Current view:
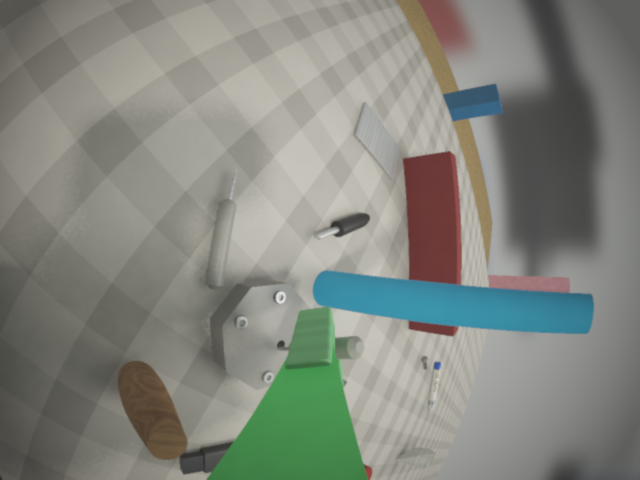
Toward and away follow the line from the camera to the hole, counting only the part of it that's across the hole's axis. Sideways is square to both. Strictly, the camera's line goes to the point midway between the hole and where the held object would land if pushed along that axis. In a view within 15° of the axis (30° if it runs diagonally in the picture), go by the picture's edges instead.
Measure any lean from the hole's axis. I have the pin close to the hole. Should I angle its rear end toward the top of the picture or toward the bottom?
Bottom
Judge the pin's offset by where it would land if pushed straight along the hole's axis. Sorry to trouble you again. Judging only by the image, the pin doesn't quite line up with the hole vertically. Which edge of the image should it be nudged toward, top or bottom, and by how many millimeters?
Top, 3 mm
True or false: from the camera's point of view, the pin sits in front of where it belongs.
True
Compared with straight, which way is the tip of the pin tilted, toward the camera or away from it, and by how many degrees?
Away from the camera, 15°
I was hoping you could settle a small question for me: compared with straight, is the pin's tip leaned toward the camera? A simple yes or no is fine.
No
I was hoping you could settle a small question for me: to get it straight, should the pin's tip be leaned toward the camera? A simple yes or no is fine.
Yes
